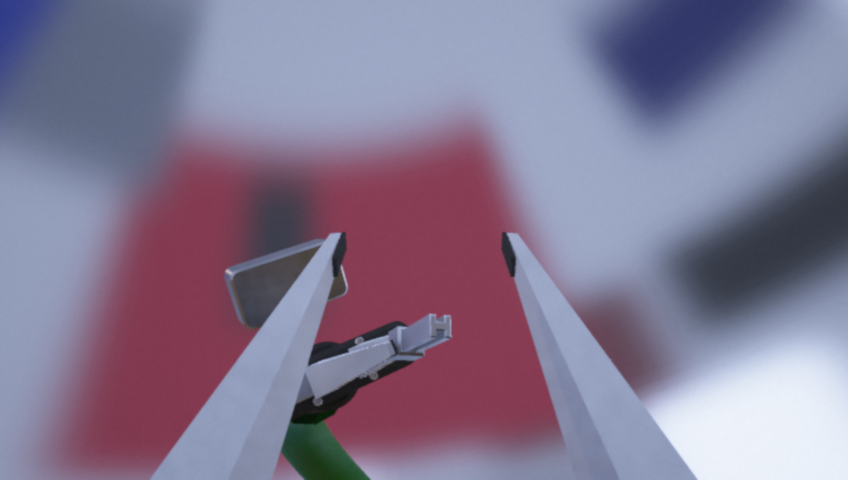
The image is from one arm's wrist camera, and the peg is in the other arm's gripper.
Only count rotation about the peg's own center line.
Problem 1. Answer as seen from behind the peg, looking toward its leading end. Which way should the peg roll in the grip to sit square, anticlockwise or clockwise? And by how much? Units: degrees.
25° clockwise

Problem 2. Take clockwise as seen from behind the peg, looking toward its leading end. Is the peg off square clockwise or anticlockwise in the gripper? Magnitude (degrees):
25° anticlockwise

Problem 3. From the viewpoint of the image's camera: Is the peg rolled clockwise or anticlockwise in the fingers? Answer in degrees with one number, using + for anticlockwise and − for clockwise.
-25

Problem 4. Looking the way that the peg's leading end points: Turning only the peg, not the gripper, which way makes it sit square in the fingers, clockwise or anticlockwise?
Clockwise
